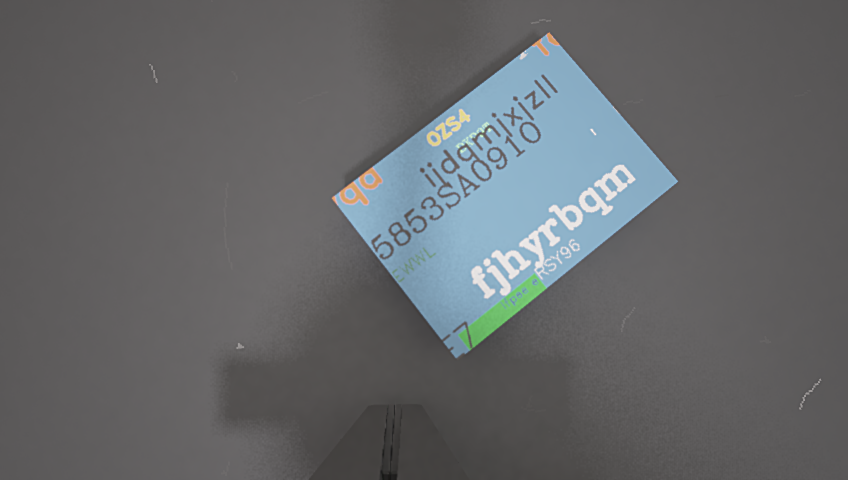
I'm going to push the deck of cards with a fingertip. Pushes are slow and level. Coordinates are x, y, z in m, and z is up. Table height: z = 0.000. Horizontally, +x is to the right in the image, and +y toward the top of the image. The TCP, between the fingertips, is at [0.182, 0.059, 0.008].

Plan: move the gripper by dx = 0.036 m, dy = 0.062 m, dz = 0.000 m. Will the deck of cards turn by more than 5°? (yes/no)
yes

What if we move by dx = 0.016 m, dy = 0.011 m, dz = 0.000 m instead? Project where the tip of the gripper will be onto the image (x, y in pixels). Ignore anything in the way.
[445, 374]
